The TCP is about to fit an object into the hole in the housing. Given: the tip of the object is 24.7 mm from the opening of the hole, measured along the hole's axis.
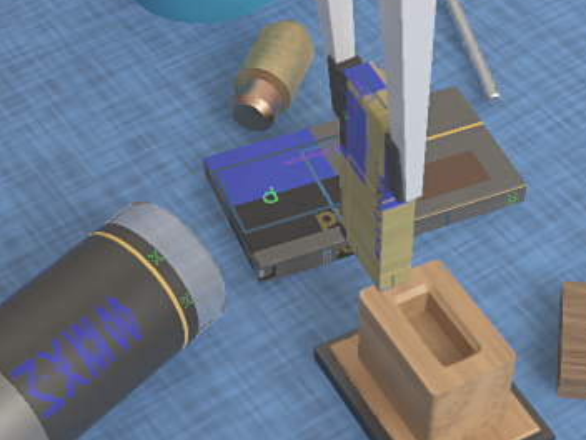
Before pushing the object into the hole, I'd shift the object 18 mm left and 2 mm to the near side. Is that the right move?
Not yet. That move goes the wrong way. Roll the object 3° counterclockwise, as seen from its tail end. Shift the object 18 mm right and 2 mm to the near side. Then push it straight in.
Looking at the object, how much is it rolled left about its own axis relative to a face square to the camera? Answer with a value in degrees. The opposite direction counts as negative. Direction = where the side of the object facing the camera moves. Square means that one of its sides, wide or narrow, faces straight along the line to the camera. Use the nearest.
-28
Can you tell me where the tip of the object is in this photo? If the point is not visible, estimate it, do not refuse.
(374, 257)
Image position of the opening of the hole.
(435, 324)
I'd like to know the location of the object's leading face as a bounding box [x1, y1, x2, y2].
[342, 224, 408, 291]
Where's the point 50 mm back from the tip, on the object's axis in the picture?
(378, 121)
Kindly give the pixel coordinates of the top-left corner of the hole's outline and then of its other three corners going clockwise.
(396, 300), (428, 287), (476, 348), (443, 363)
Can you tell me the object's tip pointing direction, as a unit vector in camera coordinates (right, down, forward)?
[0.01, 0.62, 0.79]
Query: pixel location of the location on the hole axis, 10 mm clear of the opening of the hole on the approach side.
(437, 302)
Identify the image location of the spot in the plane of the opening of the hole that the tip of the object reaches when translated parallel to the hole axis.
(372, 314)
